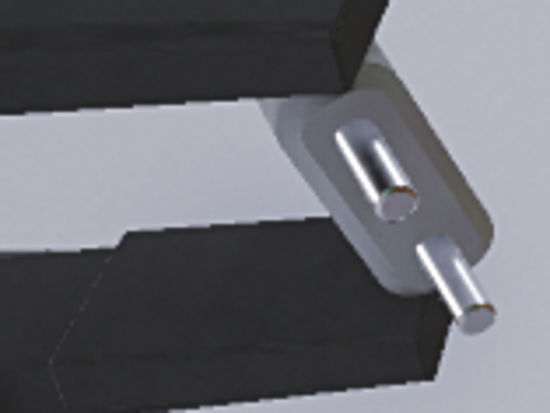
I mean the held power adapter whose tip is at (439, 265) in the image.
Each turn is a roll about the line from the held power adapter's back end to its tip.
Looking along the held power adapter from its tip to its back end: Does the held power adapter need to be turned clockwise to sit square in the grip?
yes
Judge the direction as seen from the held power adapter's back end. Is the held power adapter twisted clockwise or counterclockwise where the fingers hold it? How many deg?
15° clockwise
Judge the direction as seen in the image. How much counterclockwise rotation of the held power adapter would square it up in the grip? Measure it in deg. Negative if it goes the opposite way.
-15
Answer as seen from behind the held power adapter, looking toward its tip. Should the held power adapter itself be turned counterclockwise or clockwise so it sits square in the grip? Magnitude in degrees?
15° counterclockwise
